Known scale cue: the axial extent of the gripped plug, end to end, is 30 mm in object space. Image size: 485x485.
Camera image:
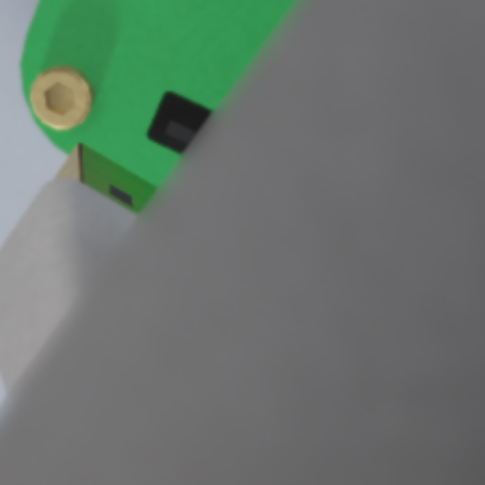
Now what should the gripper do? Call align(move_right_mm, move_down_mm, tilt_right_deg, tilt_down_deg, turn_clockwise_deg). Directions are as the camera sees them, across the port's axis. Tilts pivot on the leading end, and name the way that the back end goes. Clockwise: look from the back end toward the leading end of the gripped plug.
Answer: align(2.1, 2.3, -15, -9, -11)

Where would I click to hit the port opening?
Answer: (216, 142)

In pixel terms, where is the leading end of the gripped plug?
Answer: (130, 202)

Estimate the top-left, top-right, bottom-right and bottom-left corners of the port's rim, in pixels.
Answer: (165, 87), (289, 146), (266, 195), (144, 137)

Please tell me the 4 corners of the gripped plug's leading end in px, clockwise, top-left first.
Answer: (79, 139), (212, 218), (179, 262), (46, 187)

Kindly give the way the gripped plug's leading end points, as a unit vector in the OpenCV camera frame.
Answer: [-0.07, -0.50, 0.86]

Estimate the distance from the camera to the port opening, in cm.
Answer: 13.6 cm

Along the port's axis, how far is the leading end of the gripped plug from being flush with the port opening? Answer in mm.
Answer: 28.8 mm

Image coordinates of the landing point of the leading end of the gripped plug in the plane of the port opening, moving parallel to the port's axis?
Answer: (194, 117)
